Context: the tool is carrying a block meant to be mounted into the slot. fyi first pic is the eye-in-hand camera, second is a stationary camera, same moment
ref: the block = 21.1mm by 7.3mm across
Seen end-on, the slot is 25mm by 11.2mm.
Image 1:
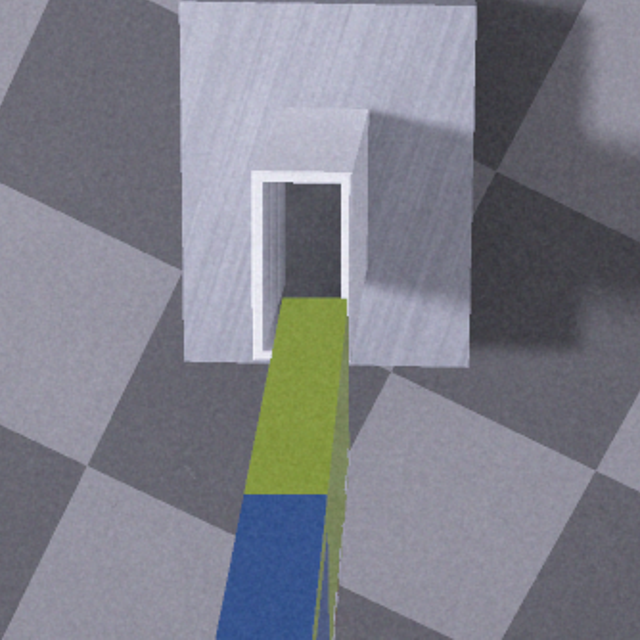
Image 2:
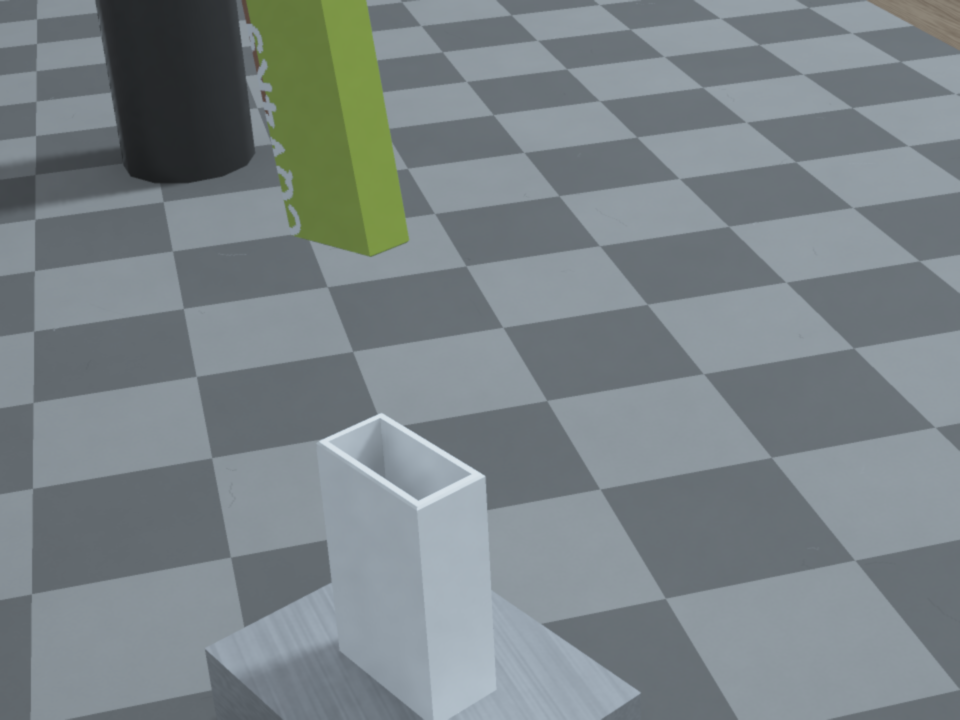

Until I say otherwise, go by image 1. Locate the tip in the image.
(316, 380)

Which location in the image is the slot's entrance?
(301, 268)

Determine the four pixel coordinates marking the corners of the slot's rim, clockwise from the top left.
(262, 181), (341, 183), (340, 352), (262, 351)

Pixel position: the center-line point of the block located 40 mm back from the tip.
(285, 615)

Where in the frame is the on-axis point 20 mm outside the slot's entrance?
(286, 315)

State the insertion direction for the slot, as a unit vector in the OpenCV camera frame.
[0.02, -0.17, 0.99]

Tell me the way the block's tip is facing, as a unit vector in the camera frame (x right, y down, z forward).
[0.01, -0.31, 0.95]

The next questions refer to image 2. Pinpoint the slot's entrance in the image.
(398, 457)

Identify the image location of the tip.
(349, 239)

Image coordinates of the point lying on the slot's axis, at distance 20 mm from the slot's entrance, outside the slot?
(389, 352)

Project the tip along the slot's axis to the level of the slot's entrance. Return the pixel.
(371, 470)

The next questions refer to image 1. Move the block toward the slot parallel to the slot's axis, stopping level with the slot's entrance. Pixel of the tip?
(341, 268)

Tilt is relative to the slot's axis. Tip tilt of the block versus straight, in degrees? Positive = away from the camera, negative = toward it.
-8°

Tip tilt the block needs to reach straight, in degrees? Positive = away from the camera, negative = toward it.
+8°

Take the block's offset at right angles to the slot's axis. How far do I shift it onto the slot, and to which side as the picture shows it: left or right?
5.5 mm to the left

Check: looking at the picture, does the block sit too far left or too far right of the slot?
Too far right

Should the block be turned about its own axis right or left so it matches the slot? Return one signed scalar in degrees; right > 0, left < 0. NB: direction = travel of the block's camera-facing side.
0
